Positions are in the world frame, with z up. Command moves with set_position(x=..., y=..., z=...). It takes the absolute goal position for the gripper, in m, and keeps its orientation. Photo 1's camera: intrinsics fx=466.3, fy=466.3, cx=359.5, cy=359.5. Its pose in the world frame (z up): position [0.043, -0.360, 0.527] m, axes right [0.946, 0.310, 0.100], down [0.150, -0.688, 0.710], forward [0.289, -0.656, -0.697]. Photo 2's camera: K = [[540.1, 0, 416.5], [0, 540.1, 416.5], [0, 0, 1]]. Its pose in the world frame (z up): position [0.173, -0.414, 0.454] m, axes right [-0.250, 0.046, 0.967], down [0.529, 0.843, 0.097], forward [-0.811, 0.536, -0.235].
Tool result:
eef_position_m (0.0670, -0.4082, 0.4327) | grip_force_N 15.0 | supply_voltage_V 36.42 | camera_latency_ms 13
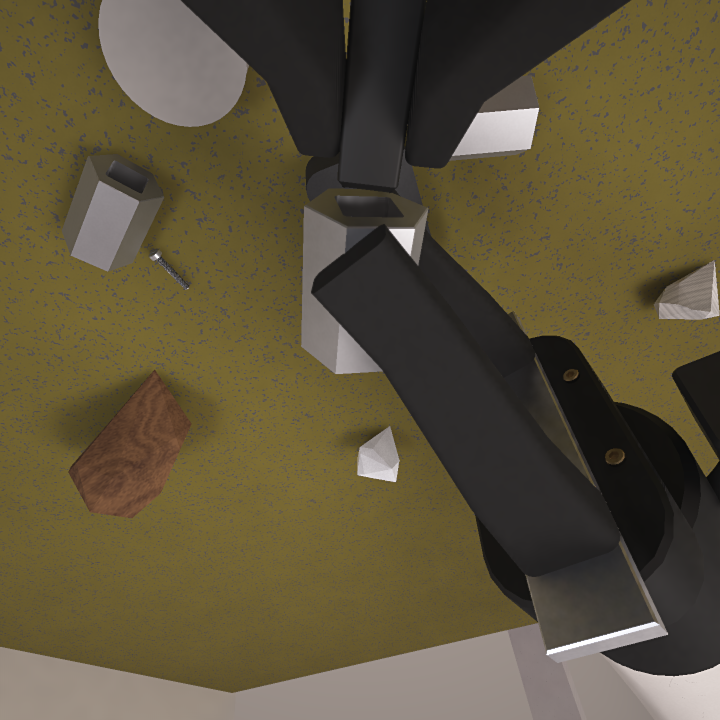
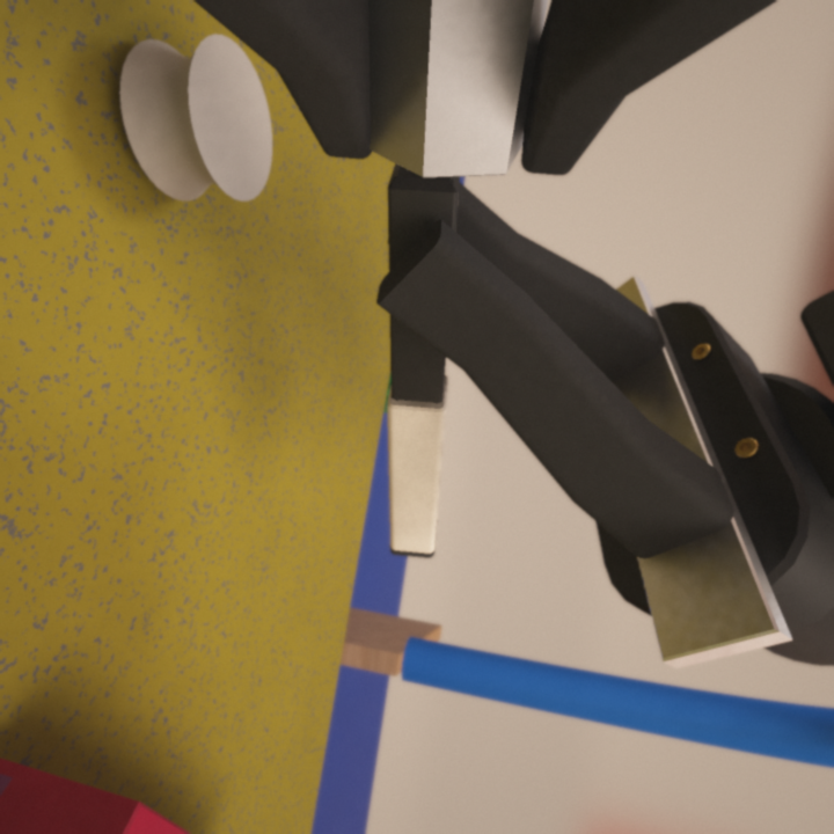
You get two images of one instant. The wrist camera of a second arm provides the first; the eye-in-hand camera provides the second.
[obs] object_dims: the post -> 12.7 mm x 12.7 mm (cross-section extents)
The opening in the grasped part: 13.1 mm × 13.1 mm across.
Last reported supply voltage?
36.42 V
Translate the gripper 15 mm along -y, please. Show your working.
Now at (0.0670, -0.4082, 0.4327)
Move by (0.0000, -0.0150, 0.0000)
x: 0.0670 + 0.0000 = 0.0670
y: -0.4082 - 0.0150 = -0.4232
z: 0.4327 + 0.0000 = 0.4327
Answer: set_position(x=0.0670, y=-0.4232, z=0.4327)
